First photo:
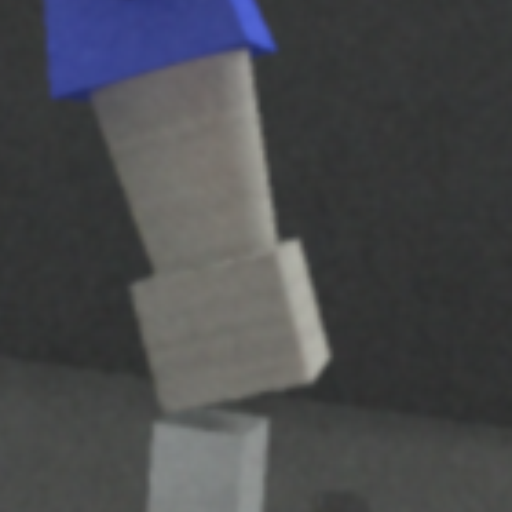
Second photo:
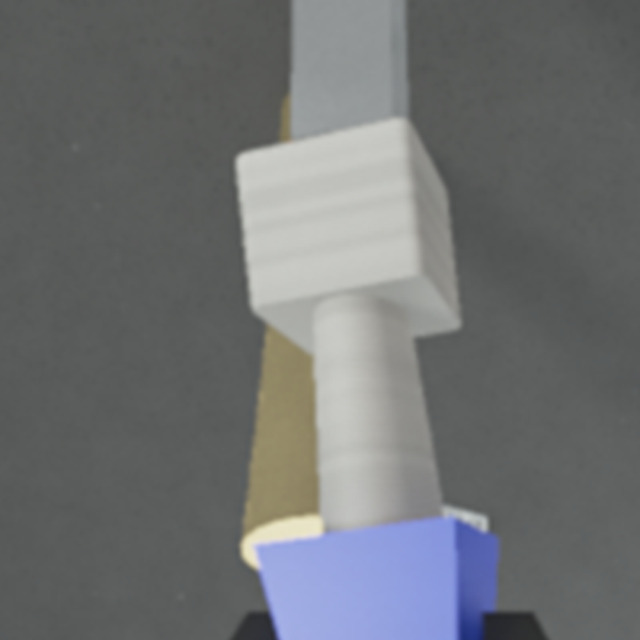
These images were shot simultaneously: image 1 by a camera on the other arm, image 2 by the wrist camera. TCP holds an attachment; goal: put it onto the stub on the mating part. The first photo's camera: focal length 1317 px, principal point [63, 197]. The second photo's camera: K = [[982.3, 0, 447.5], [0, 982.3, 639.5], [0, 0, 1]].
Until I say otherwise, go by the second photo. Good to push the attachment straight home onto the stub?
Not yet. Swing the attachment's rear end 6 deg left and 18 deg to the near side, pivoting on its leading end. Roll it 6 deg clockwise, as seen from its rear end. Move the attachment 1 mm right and 5 mm to the far side. Then push it straight on.
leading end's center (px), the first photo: [248, 384]
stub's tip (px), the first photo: [212, 420]
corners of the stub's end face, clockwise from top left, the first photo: [153, 422], [183, 405], [268, 418], [243, 436]
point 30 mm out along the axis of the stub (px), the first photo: [224, 227]
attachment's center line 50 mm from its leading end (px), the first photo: [166, 68]
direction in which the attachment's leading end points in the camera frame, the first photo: [0.25, 0.97, -0.03]
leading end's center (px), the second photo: [347, 176]
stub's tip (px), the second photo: [353, 169]
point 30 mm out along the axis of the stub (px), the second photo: [354, 350]
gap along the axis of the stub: 6 mm
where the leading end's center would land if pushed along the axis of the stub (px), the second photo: [347, 138]
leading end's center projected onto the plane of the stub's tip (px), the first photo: [245, 426]
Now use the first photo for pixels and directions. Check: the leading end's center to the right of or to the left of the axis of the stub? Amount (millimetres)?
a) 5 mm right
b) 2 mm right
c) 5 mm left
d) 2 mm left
a
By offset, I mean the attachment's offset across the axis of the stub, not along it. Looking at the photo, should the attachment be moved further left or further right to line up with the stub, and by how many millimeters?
Further left, 5 mm
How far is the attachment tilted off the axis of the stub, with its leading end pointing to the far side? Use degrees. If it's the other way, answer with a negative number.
-3
